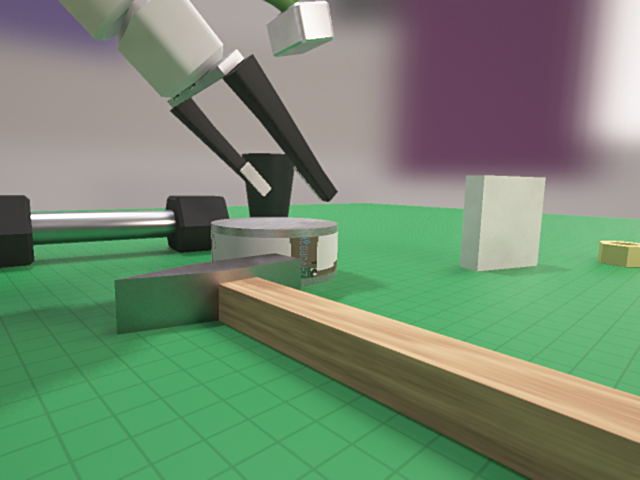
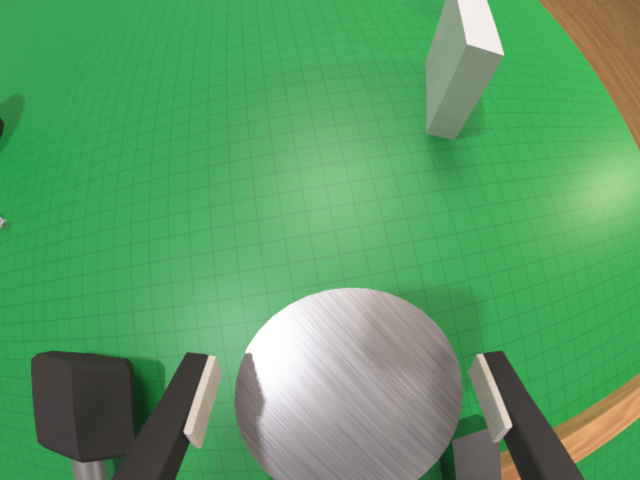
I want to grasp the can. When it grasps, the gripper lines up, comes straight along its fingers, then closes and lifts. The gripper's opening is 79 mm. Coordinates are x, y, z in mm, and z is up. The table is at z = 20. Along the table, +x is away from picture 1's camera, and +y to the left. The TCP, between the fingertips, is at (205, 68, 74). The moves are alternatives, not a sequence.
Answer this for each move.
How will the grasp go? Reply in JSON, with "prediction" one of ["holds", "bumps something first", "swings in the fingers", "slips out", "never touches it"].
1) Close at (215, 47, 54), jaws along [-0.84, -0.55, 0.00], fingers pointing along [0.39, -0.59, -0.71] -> {"prediction": "slips out"}
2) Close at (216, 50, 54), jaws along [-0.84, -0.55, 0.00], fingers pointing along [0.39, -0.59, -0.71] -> {"prediction": "slips out"}
